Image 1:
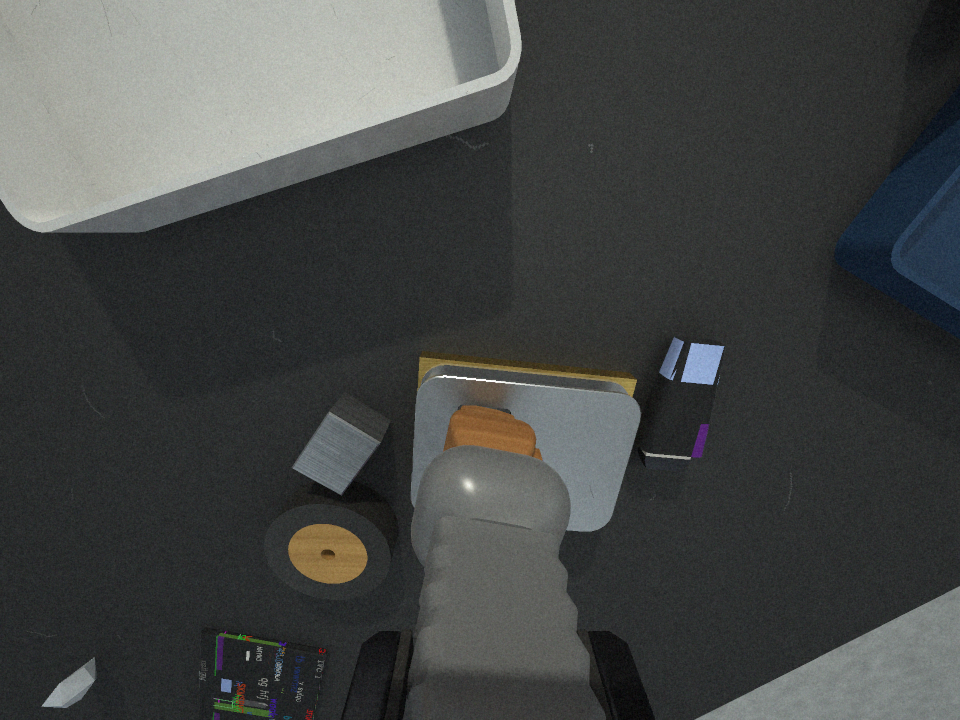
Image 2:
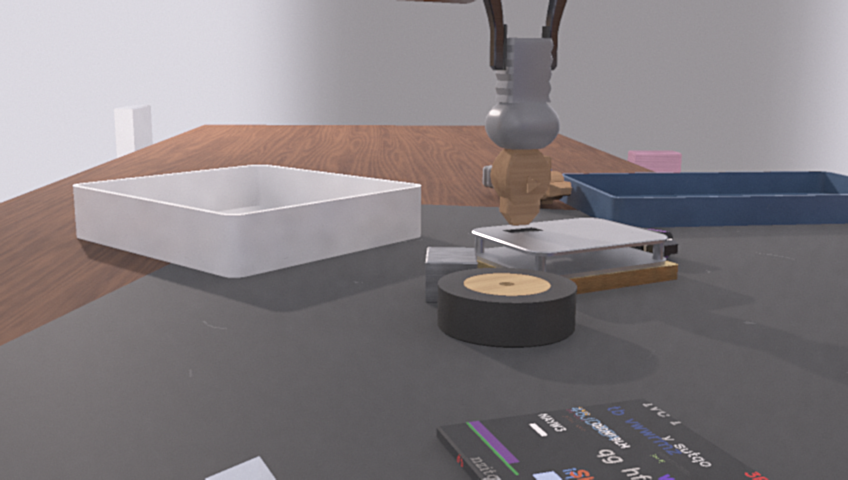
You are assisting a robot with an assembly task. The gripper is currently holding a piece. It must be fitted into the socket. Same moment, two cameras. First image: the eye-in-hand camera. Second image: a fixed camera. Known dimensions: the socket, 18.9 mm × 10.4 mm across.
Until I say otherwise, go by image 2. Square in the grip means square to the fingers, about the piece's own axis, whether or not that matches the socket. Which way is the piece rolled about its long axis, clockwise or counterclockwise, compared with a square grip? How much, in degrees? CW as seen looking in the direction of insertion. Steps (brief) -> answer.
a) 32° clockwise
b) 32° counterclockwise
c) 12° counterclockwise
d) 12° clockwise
Across its leading end, its midline runs from [511, 225] to [527, 224]
Square in the fingers, that would run from [512, 225] to [525, 223]
So it's rolled about 12° clockwise
So: d
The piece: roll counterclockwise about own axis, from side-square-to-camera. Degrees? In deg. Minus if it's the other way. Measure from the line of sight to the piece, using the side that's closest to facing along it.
+29
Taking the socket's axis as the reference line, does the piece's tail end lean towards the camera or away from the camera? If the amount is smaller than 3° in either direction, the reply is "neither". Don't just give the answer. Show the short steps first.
If it were straight, the piece would be seen about 79° from end-on
It's seen about 79° from end-on
Its tail end leans 79 - 79 = 0°
So: neither
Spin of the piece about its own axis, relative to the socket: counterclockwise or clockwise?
clockwise
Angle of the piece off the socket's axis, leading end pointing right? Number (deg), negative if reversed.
0
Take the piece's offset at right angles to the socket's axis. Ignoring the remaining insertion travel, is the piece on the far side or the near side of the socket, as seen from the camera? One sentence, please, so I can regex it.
It is on the far side.
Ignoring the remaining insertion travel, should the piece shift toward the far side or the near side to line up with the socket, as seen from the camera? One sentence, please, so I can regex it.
It should shift toward the near side.
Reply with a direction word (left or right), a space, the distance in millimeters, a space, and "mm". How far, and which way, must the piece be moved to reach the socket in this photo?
right 2.0 mm
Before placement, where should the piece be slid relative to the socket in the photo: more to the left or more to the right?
It should be slid more to the right.
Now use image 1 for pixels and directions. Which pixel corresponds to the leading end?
[484, 413]
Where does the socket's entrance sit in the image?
[483, 419]
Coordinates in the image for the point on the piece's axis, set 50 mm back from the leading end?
[489, 518]
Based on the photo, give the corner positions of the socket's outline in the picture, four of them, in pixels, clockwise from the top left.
[458, 404], [511, 409], [507, 435], [455, 430]
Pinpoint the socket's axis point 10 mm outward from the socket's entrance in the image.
[483, 434]
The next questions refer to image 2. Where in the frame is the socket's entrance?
[523, 230]
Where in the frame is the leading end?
[519, 224]
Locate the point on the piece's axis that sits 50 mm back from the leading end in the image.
[522, 123]
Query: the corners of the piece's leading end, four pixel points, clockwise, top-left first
[508, 224], [524, 223], [529, 225], [513, 226]
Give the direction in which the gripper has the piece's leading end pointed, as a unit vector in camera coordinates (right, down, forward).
[-0.01, 0.98, 0.20]
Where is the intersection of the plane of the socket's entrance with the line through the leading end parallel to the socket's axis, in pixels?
[519, 229]
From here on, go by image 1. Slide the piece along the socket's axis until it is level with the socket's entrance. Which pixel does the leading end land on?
[484, 410]
